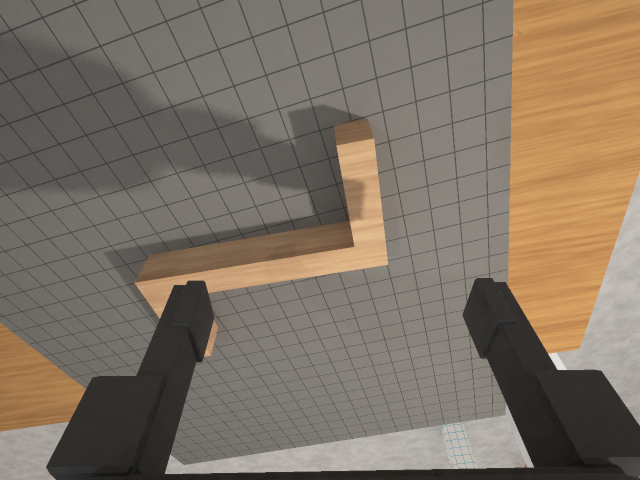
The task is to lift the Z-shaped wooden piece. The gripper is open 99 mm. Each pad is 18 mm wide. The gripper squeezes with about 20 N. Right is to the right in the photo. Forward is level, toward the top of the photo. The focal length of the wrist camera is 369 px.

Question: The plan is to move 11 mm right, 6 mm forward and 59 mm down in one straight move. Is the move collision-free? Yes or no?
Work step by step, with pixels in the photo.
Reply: Path of the gripper's tip: (339, 298) to (354, 202)
Height above the table: 76 mm to 17 mm
Nothing is in the way.
Answer: Yes

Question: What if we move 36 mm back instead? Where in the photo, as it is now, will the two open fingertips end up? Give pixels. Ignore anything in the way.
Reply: (225, 356) and (447, 353)

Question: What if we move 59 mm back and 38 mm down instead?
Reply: (244, 322) and (419, 320)
